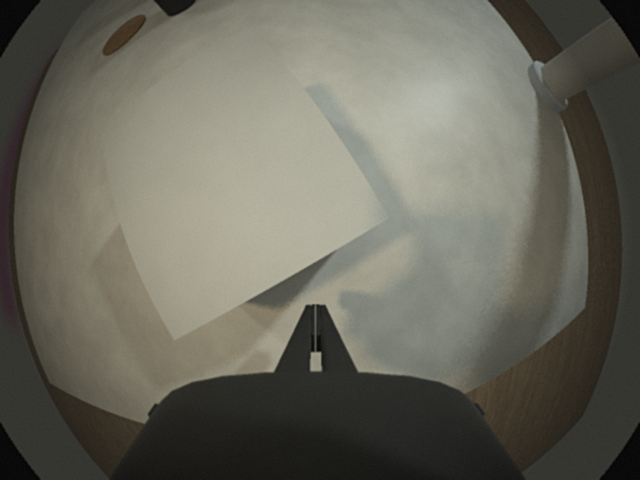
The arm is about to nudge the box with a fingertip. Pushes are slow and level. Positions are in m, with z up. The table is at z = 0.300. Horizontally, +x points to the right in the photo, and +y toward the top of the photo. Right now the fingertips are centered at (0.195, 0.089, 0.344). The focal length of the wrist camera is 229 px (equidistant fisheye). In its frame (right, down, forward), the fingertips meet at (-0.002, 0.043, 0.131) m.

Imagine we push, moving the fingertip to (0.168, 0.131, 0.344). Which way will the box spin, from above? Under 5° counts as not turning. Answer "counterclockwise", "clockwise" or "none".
none

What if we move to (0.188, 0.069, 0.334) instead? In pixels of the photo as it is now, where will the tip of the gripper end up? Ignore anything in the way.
(304, 336)

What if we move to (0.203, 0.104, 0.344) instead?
(328, 288)

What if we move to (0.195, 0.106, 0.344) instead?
(315, 284)

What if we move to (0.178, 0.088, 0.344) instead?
(286, 313)

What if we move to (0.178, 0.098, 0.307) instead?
(292, 284)

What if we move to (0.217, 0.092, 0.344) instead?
(353, 307)

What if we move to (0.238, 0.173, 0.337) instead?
(383, 175)
